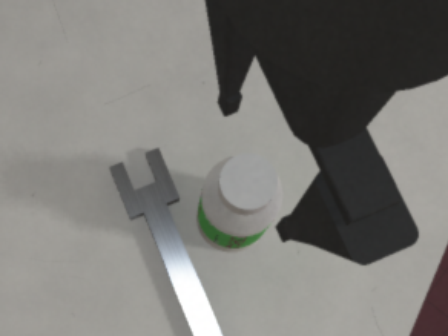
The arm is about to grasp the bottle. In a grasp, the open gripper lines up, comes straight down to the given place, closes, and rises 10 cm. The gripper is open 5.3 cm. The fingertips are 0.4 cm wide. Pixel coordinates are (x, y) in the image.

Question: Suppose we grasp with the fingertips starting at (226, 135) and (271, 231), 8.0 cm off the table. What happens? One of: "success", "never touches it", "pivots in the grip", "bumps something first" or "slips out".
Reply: success
